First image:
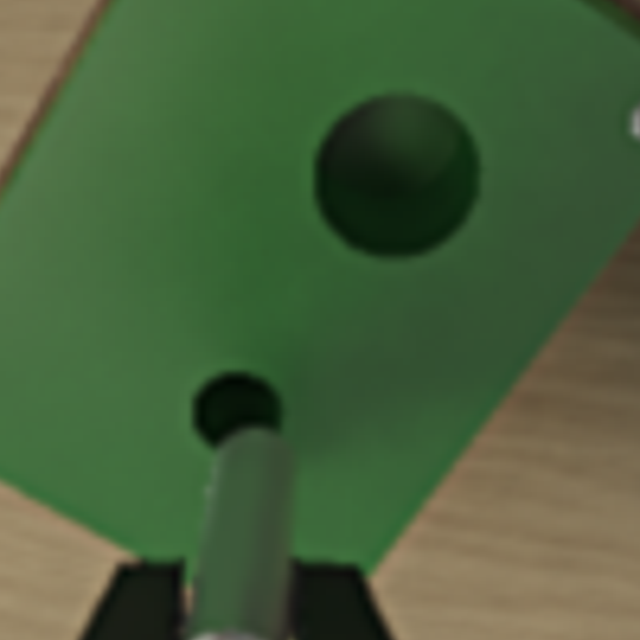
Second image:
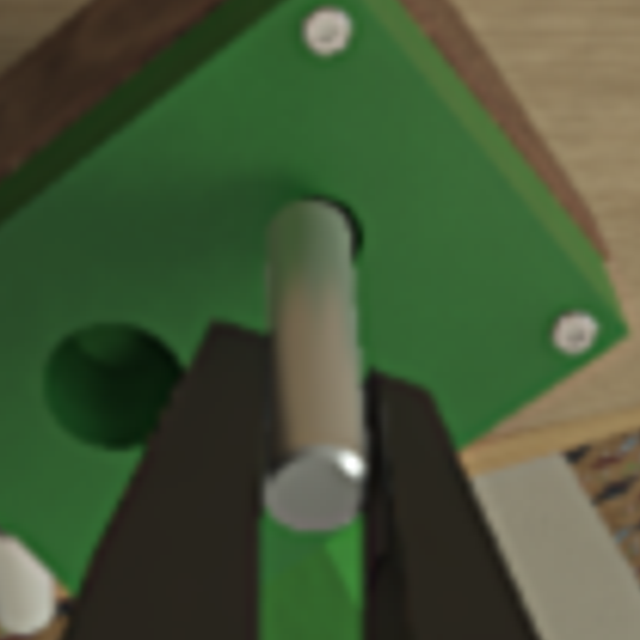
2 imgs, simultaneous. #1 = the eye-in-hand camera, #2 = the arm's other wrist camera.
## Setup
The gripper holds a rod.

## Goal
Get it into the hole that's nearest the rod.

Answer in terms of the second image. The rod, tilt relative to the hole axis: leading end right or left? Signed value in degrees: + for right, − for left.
-1

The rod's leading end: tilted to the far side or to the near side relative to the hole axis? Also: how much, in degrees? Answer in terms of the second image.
Near side, 5°

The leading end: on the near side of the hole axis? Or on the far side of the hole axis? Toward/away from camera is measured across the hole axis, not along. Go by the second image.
Near side

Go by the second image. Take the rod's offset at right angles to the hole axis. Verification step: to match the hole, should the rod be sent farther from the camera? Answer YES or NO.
YES
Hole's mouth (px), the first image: [237, 414]
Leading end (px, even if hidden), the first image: [256, 467]
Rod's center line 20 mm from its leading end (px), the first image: [248, 535]
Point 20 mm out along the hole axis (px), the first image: [234, 487]
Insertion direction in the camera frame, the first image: [0.01, -0.47, 0.88]
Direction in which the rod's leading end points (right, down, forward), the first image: [0.04, -0.41, 0.91]
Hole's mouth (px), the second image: [318, 237]
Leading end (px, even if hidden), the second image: [308, 234]
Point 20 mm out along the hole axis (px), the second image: [318, 303]
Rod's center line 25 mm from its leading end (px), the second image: [311, 338]
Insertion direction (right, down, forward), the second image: [-0.01, -0.44, 0.90]
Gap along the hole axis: 8.2 mm
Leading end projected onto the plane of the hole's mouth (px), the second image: [308, 210]
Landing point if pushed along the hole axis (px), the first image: [256, 438]

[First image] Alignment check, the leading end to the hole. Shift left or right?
Left
